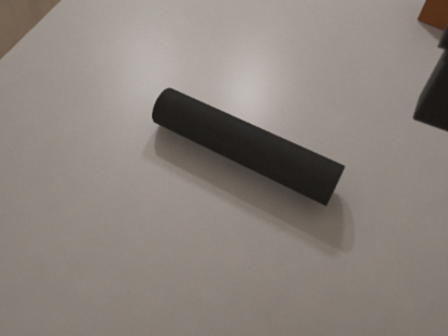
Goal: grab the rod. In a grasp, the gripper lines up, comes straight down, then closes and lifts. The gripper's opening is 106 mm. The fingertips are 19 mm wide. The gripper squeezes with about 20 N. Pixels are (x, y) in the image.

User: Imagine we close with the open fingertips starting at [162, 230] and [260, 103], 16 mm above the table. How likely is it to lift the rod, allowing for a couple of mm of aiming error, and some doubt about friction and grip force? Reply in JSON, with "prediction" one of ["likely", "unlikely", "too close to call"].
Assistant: {"prediction": "too close to call"}
